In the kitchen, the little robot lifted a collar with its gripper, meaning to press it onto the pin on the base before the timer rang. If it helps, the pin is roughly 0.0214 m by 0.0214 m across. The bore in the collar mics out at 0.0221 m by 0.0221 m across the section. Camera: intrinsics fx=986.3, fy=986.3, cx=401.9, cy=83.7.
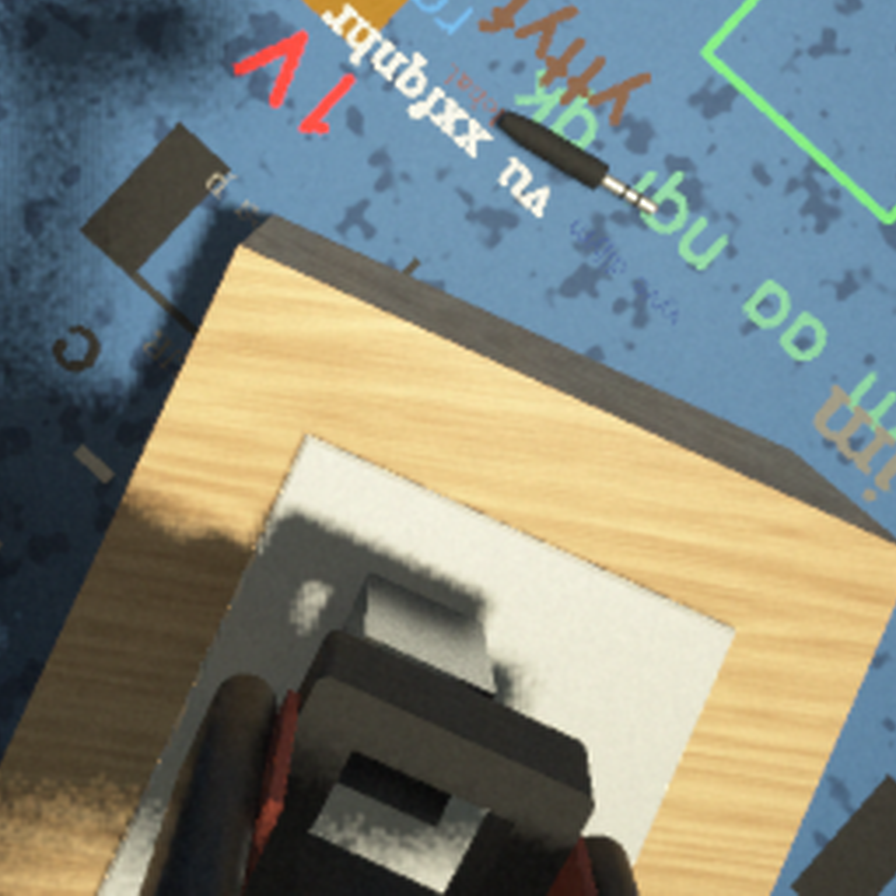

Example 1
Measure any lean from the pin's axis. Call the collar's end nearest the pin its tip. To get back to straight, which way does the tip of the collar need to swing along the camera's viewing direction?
Away from the camera
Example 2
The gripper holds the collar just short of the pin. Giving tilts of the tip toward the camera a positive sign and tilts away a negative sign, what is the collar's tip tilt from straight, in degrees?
+10°
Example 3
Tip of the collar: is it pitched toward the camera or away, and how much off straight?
Toward, 10°
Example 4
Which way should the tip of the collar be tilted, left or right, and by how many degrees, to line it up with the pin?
Left, 5 degrees
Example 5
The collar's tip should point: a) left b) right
a
